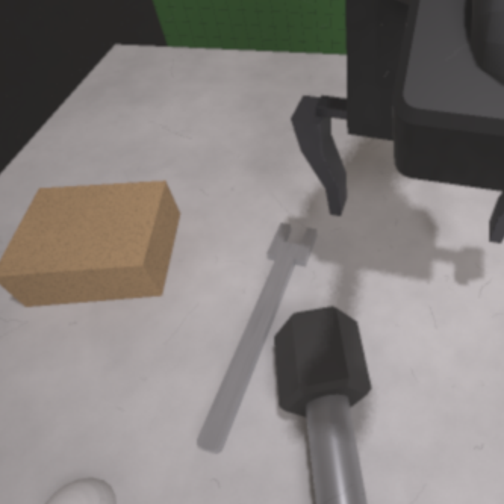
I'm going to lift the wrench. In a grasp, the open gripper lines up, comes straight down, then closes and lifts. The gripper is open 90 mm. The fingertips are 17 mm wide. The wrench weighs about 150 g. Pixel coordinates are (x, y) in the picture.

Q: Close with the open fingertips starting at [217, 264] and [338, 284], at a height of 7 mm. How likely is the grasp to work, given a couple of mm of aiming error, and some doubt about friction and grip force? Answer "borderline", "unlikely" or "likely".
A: borderline
